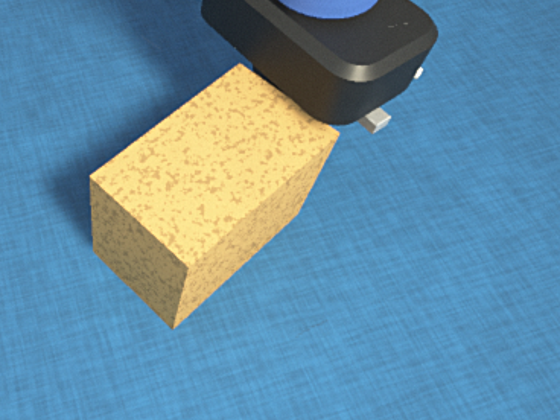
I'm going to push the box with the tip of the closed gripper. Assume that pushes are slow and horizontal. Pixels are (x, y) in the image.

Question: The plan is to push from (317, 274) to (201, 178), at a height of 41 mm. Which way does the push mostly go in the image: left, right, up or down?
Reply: left

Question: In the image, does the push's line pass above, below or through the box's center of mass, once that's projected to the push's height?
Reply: Through it

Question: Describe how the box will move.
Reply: It slides along with almost no turn.
